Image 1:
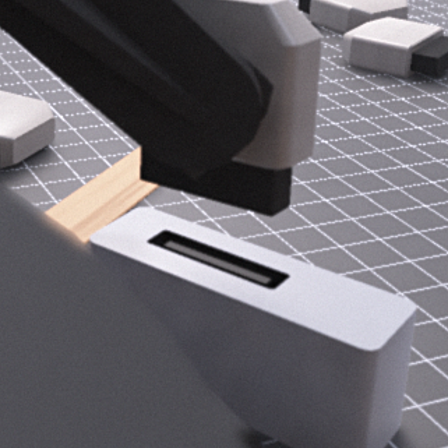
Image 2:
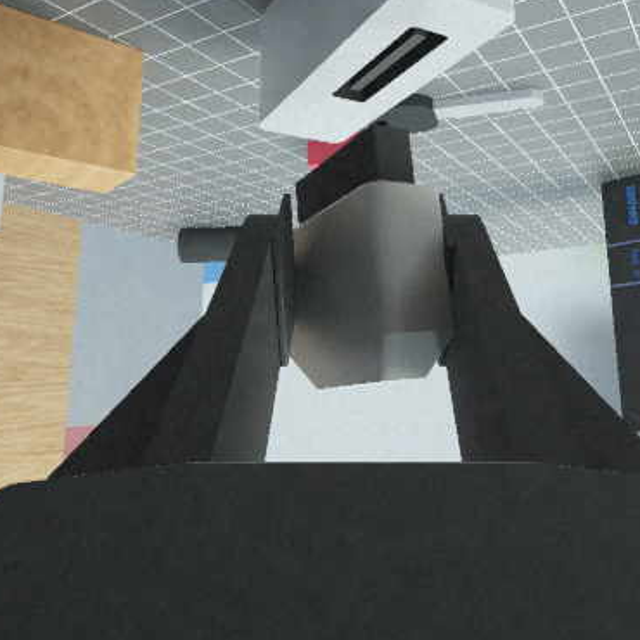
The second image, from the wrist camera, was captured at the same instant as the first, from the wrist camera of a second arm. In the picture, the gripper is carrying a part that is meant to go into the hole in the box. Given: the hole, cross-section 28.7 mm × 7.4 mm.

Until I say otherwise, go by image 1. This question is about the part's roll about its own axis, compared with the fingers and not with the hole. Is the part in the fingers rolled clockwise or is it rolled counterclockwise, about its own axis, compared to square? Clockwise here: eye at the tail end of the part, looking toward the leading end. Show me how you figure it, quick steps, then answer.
Across its leading end, its midline runs from x=148, y=175 to x=282, y=212
Square in the fingers, that would run from x=135, y=187 to x=291, y=198
So it's rolled about 30° clockwise
Answer: Clockwise
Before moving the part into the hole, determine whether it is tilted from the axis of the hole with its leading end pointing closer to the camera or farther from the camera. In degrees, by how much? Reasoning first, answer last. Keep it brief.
Leading end at x=211, y=192
30 mm back along its center line: x=220, y=34
If it were straight, that would be at x=221, y=37
The difference has a component of 4.2 px farther from the camera
At about 1.66 px/mm, that's 4.2 / 1.66 = 2.5 mm
Its tail end leans asin(2.5 / 30) = 5° that way, so its leading end points closer to the camera
Answer: Closer, 5 degrees
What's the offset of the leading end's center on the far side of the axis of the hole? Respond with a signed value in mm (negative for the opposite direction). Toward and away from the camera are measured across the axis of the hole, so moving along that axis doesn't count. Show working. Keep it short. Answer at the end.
Image 1: leading end at x=211, y=192, hole at x=216, y=258
Image 2: leading end at x=346, y=158, hole at x=384, y=69
Let g be the gap along the axis, d the offset away from image 1's camera, and s the offset to the right in image 1
s ≈ -1.6 mm
In image 1 it looks 11.8 mm out along the axis: 0.88 g + 0.48 d = 11.8
In image 2 it looks -6.7 mm across the axis (right is positive): 1.0 d - 0.04 s = -6.7
Solving: g = 17.1 mm, d = -6.8 mm
Answer: -6.8
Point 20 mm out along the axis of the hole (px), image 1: x=222, y=164
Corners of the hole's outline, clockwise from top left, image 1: x=144, y=241, x=164, y=228, x=292, y=275, x=273, y=291
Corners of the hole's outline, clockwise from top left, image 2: x=329, y=95, x=412, y=25, x=450, y=37, x=363, y=103
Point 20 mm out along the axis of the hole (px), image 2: x=386, y=177
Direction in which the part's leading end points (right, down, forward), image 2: [-0.09, -0.97, 0.22]
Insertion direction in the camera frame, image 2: [-0.01, -0.98, 0.21]
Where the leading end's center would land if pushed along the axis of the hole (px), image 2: x=346, y=65
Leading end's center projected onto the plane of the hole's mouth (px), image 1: x=206, y=274
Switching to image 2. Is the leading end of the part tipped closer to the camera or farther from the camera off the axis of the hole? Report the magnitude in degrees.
Farther, 1 degree
